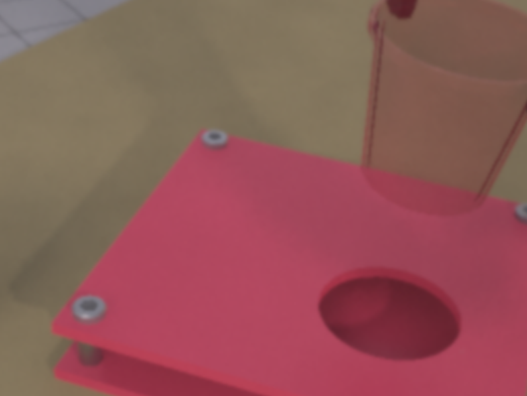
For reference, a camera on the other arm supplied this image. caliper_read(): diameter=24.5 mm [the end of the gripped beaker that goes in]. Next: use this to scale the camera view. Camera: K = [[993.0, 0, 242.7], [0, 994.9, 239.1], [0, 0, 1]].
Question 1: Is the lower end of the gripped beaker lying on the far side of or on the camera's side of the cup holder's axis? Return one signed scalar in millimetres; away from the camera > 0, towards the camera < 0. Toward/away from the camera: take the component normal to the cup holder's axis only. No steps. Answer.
+5
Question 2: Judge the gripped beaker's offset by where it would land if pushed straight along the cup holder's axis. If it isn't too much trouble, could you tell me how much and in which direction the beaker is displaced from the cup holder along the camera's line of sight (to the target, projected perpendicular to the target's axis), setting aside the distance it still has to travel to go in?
5 mm away from the camera
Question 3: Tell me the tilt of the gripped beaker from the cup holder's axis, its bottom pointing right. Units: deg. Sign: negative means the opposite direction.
-4
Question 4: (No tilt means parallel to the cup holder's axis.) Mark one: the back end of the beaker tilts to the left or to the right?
right
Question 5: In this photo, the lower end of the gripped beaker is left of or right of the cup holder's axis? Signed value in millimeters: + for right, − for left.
+1
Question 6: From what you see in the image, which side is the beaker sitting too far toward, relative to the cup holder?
The right
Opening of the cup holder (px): [389, 311]
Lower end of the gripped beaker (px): [424, 176]
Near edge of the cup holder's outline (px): [379, 357]
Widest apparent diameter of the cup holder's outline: 145 px
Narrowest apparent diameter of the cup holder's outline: 90 px
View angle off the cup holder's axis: 51°
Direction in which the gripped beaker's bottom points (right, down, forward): [-0.14, 0.78, 0.62]
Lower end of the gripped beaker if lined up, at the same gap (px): [414, 188]
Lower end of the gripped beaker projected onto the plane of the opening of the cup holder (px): [398, 298]
